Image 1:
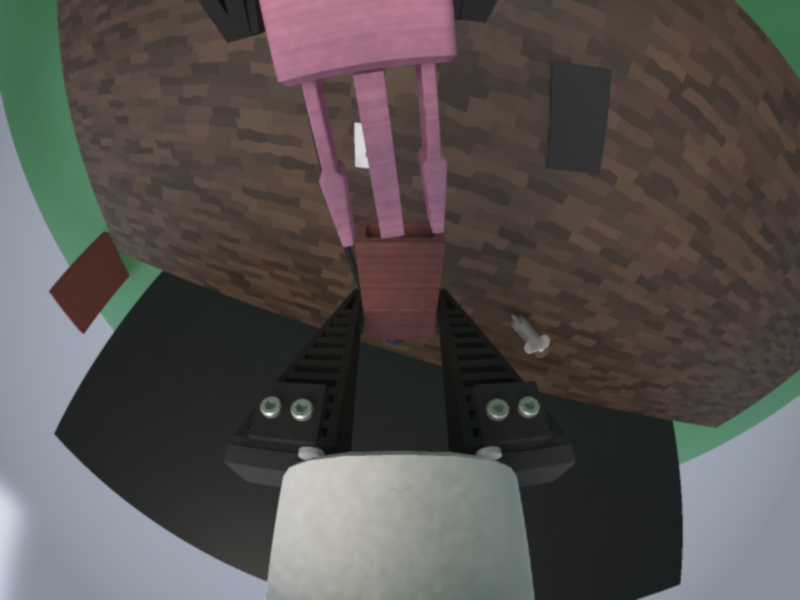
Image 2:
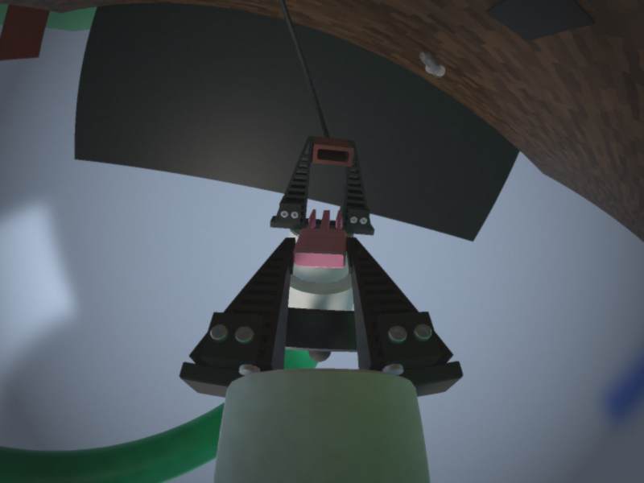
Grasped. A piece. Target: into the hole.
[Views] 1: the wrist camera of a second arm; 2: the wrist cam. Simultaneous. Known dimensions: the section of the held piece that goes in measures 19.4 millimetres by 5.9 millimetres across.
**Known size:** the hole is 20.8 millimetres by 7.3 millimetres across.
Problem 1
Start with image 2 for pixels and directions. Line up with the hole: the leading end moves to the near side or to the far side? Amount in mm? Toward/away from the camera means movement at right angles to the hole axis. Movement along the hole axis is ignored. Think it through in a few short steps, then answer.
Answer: Image 2: leading end at [327, 214], hole at [333, 155]
Image 1: leading end at [391, 229], hole at [400, 230]
Let g be the gap along the axis, d the offset away from image 2's camera, and s the offset to the right in image 2
s ≈ -10.0 mm
In image 2 it looks 32.9 mm out along the axis: 0.2 g + 0.97 d + 0.15 s = 32.9
In image 1 it looks 0.2 mm out along the axis: 0.82 g - 0.55 d + 0.15 s = 0.2
Solving: g = 22.7 mm, d = 30.8 mm
Answer: near side, 30.8 mm

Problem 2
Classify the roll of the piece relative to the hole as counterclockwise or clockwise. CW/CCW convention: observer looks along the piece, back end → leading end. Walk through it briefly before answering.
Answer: Across its leading end, its midline runs from [312, 213] to [341, 214]
Matched to the hole, that would run from [312, 212] to [341, 216]
So it's rolled about 6° counterclockwise
Answer: counterclockwise

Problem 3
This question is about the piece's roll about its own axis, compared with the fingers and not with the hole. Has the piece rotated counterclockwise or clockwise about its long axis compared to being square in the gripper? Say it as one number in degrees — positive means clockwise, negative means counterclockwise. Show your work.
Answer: Across its leading end, its midline runs from [312, 213] to [341, 214]
Square in the fingers, that would run from [312, 213] to [341, 214]
So it's rolled about 0°
Answer: 0

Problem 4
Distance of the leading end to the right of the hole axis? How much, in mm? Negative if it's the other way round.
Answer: -10.0

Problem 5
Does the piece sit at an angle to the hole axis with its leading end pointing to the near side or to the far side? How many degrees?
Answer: far side, 2 degrees
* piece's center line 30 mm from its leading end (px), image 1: [365, 52]
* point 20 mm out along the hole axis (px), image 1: [400, 169]
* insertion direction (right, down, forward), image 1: [0.00, 0.68, 0.74]
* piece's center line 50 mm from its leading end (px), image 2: [319, 259]
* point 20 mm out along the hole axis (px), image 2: [335, 161]
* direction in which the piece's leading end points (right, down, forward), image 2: [0.09, -0.49, 0.87]
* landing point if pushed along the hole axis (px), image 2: [325, 200]
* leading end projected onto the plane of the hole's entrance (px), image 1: [393, 313]

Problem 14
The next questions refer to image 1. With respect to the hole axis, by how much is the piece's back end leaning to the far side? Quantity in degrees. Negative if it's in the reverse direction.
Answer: 0

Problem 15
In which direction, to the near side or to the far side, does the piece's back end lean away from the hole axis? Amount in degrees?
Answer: 0 degrees
